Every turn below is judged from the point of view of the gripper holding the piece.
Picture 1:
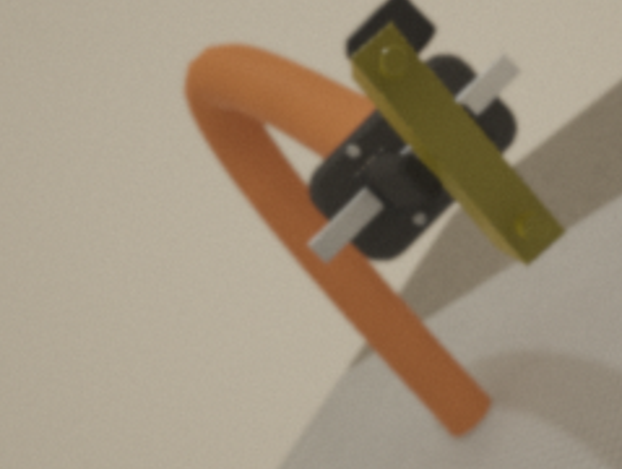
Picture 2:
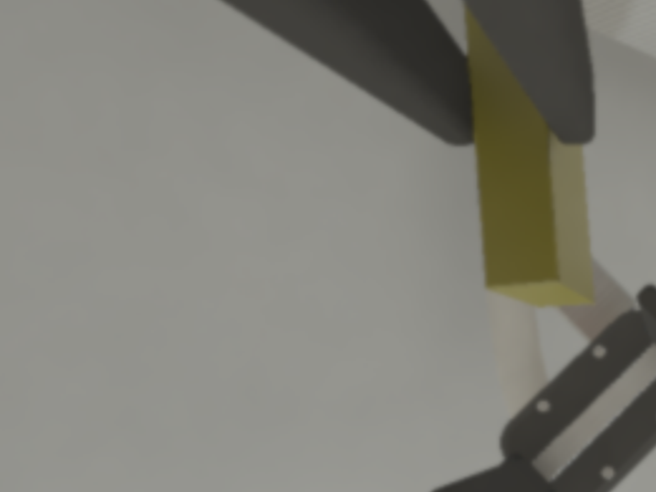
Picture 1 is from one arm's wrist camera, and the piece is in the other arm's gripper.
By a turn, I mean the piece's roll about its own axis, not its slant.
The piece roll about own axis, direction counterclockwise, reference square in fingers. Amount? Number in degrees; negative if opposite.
4
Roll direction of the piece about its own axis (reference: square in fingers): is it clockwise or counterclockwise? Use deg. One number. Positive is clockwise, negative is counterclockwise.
-4
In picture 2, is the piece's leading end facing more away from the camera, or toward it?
Away
